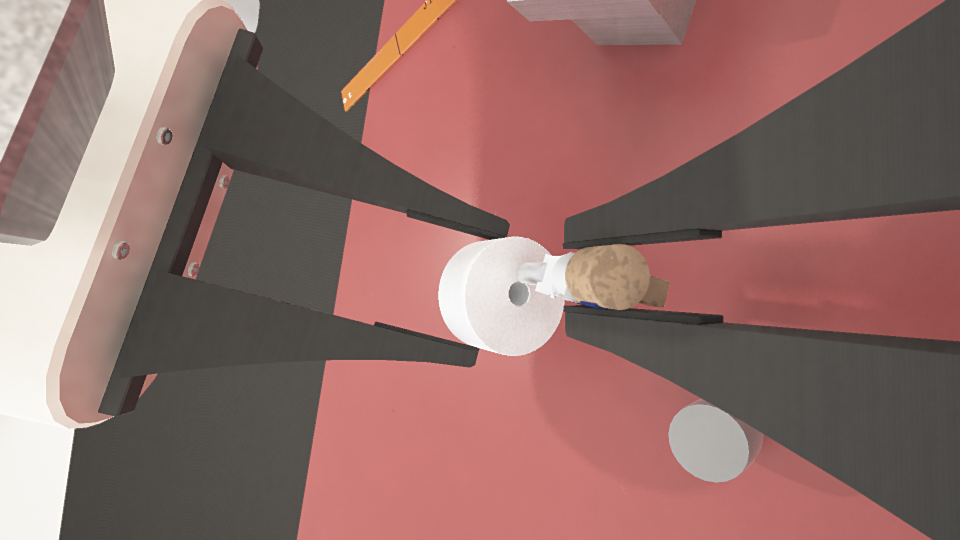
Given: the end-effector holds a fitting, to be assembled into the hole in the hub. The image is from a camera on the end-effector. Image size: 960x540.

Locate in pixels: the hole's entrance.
[519, 293]
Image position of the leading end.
[526, 273]
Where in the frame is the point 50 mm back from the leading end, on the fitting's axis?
[604, 276]
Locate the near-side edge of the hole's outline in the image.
[509, 293]
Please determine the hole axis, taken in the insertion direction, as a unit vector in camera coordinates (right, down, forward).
[-0.47, 0.02, 0.88]
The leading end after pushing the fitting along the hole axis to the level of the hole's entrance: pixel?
[522, 273]
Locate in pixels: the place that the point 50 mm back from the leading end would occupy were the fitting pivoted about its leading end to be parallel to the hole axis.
[655, 271]
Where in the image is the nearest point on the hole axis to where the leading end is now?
[523, 293]
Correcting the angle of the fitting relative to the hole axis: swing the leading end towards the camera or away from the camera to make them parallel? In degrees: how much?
towards, 15.2°
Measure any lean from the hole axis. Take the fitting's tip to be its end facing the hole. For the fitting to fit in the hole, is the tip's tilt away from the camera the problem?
Yes
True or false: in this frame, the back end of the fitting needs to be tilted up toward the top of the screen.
True
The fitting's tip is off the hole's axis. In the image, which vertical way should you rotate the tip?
Down
